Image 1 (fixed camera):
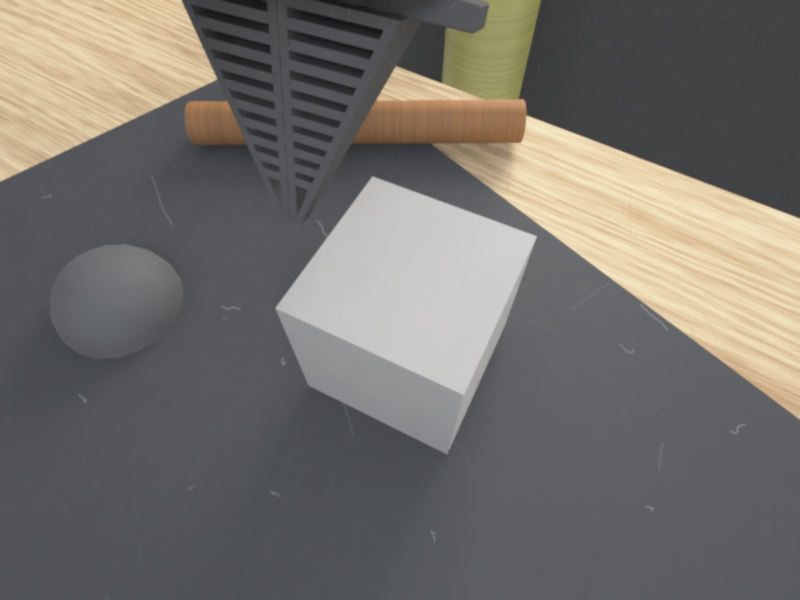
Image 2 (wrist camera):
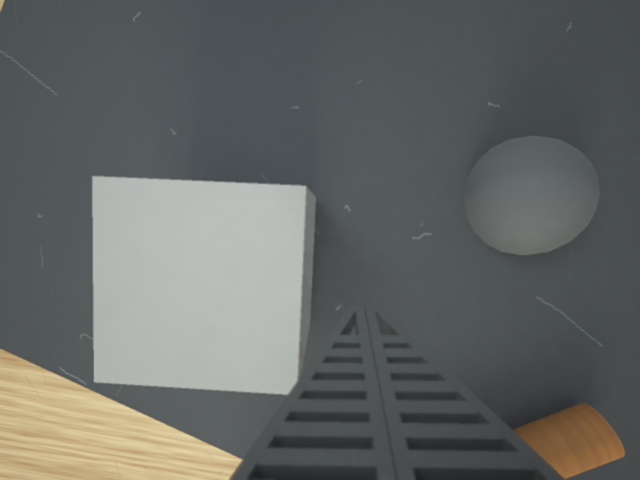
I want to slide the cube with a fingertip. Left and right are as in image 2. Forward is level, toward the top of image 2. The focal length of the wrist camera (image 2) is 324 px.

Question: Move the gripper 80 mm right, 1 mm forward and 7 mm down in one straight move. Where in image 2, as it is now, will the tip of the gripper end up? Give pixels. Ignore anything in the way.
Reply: [614, 304]

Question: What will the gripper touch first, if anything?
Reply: Nothing

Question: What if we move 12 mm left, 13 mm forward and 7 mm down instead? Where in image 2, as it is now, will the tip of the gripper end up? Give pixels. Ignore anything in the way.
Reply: [324, 265]

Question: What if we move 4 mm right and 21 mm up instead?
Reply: [390, 337]
